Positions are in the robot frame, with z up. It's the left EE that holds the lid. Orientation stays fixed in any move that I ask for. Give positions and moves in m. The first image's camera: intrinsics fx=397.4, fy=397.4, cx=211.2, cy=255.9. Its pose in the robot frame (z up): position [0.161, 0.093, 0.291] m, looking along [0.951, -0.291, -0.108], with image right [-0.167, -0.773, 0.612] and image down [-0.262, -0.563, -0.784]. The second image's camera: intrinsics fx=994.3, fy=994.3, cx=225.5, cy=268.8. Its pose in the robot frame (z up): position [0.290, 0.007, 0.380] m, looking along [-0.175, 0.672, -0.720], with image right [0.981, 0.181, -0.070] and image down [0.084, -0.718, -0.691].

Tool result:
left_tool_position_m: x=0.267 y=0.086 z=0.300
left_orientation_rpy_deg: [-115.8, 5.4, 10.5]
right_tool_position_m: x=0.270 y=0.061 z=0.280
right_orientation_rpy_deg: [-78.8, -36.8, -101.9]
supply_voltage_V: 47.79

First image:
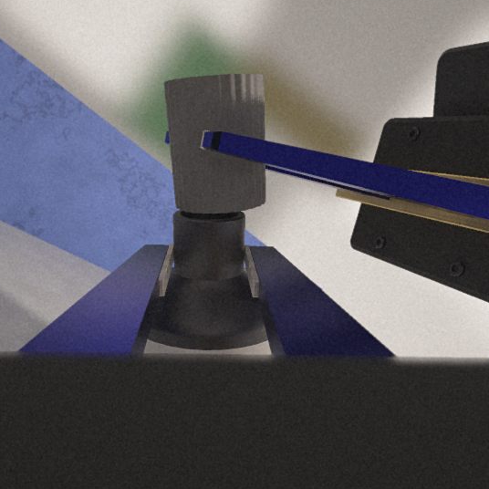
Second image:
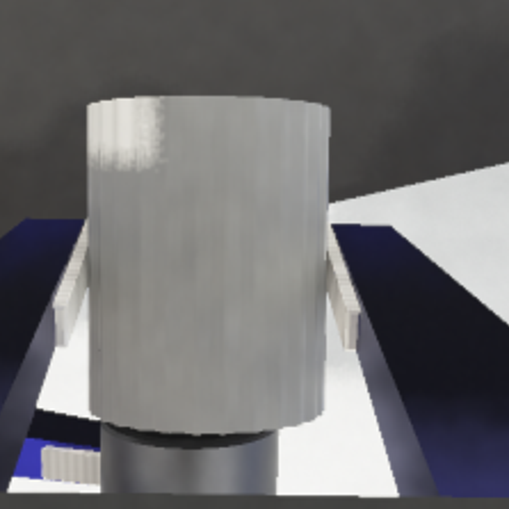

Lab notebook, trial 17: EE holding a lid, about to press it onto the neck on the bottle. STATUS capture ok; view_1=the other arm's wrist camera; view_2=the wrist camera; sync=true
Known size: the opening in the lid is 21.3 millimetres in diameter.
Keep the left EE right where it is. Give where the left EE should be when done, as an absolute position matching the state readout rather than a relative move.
x=0.267 y=0.086 z=0.300
